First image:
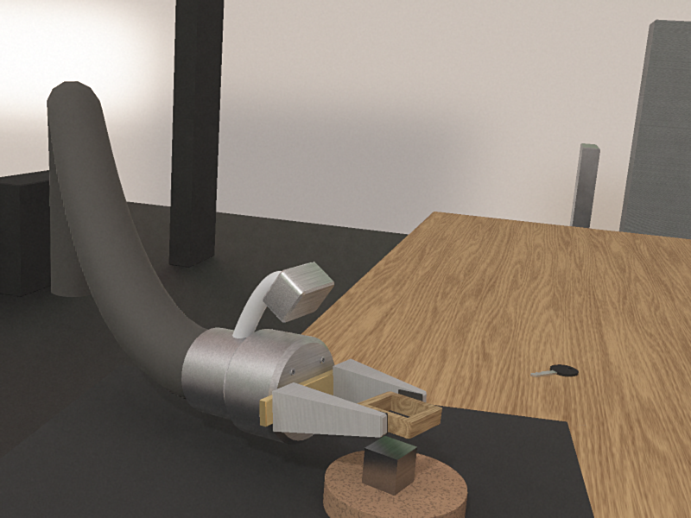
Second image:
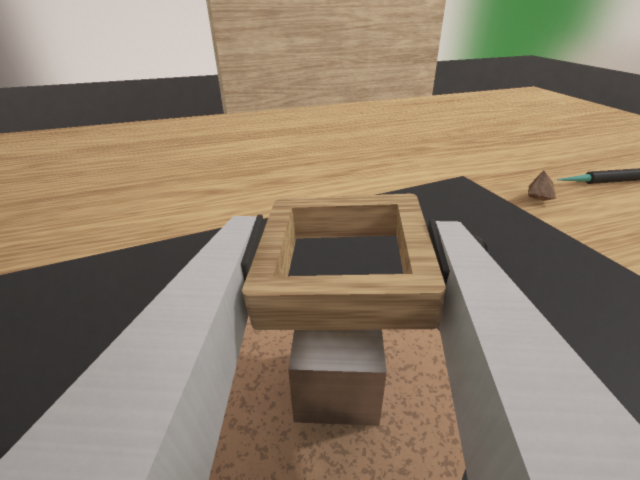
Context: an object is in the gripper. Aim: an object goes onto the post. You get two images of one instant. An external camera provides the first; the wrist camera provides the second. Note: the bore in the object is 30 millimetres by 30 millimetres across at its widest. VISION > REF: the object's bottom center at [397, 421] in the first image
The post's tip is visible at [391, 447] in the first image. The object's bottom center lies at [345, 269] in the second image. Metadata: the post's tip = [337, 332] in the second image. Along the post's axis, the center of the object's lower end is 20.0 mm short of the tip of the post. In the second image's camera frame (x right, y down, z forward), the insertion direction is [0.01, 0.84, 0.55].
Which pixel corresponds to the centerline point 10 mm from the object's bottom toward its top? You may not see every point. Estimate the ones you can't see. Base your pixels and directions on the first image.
[399, 407]
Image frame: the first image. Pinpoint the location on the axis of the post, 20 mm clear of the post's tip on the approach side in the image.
[393, 419]
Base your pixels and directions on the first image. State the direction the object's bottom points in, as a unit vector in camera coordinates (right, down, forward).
[-0.11, 0.98, 0.16]
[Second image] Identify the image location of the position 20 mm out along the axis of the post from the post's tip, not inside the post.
[338, 279]
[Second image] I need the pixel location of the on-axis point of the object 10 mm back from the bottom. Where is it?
[343, 238]
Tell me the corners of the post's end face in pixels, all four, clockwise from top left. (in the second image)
[298, 299], [378, 301], [386, 372], [288, 369]
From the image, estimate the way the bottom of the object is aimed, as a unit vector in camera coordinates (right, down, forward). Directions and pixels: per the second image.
[0.08, 0.84, 0.54]
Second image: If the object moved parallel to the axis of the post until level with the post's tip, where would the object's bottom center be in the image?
[343, 321]
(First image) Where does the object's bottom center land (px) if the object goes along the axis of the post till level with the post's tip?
[395, 450]
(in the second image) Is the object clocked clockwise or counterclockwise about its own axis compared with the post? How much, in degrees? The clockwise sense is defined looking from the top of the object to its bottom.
0.9° clockwise
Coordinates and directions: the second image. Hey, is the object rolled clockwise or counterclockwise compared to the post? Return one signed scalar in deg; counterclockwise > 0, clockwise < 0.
-0.9
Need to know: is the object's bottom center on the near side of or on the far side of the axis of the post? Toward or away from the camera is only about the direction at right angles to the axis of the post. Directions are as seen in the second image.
Far side
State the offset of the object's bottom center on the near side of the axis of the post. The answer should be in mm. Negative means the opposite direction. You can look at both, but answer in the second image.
-4
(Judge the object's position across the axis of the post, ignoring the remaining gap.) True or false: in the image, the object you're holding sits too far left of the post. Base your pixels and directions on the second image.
False
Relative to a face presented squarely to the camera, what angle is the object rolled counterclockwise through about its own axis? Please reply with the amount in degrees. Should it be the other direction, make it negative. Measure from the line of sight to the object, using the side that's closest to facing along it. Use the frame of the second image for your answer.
-3.0
